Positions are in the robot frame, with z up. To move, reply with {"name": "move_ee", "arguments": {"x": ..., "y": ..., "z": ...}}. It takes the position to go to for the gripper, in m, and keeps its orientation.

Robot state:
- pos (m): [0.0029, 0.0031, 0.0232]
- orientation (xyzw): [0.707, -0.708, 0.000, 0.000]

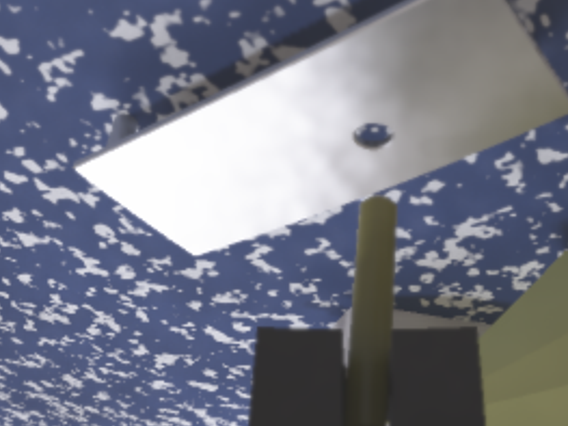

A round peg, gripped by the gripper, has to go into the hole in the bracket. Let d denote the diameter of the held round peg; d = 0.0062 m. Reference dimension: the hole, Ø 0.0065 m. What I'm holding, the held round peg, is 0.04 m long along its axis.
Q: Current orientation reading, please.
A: [0.707, -0.708, 0.000, 0.000]
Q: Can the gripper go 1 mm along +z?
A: {"name": "move_ee", "arguments": {"x": 0.0029, "y": 0.0031, "z": 0.0242}}
